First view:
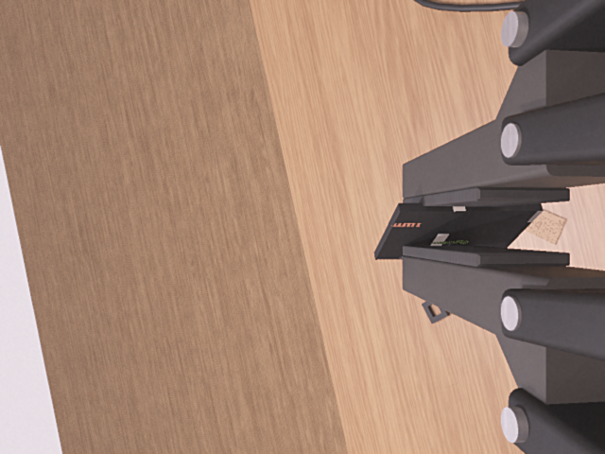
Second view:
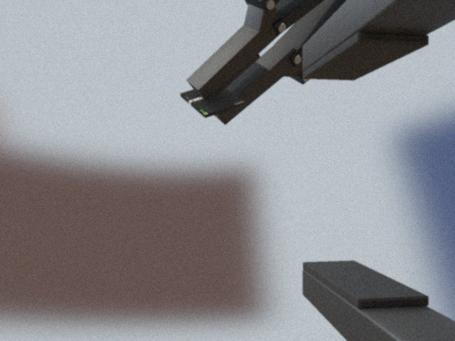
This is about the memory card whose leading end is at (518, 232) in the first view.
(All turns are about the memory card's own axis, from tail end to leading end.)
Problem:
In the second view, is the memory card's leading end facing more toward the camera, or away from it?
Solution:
Toward

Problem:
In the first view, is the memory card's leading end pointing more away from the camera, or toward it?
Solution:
Away

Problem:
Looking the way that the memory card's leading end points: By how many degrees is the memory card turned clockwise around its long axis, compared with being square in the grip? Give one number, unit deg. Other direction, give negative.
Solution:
-28.2

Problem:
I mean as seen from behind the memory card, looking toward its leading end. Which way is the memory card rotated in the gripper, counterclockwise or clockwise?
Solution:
Counterclockwise

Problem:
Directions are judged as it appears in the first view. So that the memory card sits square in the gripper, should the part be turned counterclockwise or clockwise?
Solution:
Clockwise
